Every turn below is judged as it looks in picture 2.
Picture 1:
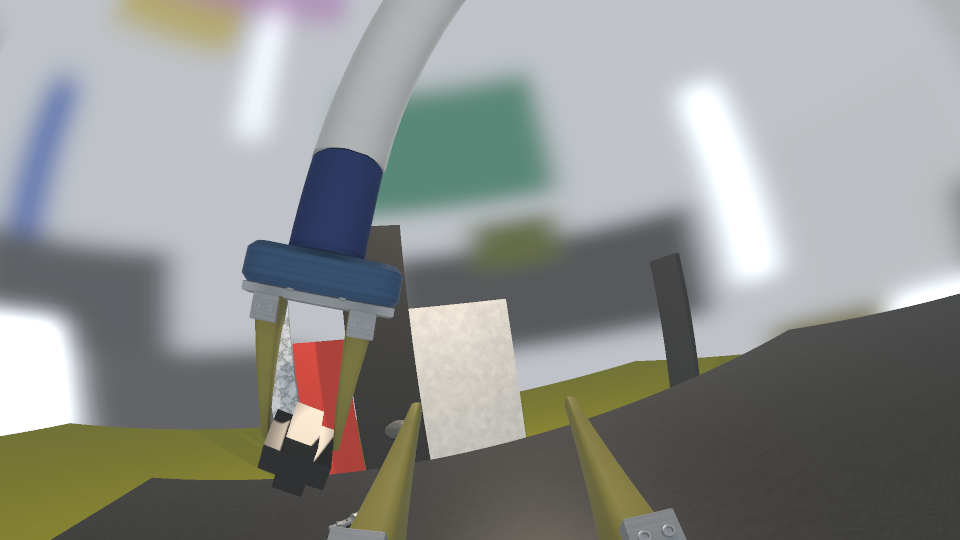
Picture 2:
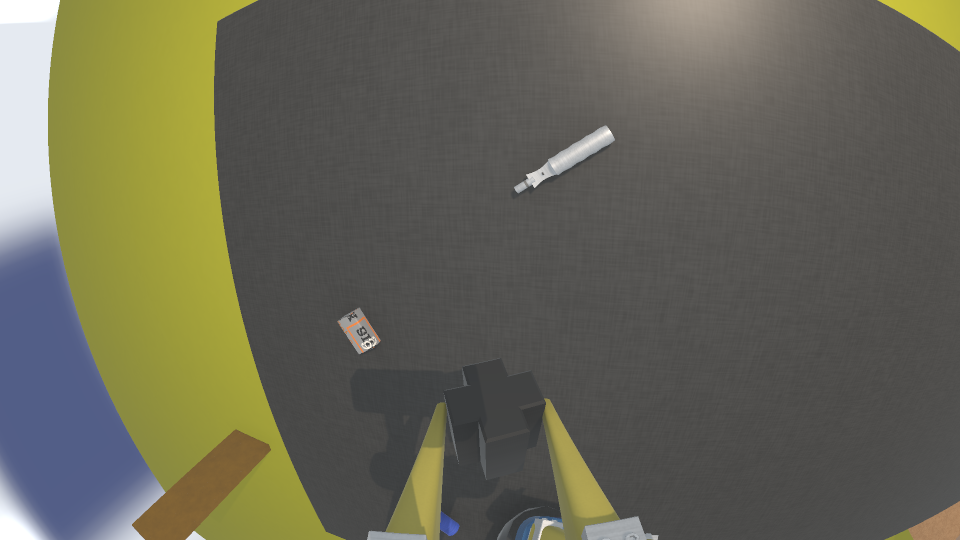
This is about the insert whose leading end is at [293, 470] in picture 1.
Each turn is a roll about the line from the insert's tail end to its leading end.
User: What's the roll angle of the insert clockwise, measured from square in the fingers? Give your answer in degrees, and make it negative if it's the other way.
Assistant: -13

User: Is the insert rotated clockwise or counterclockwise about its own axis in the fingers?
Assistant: Counterclockwise
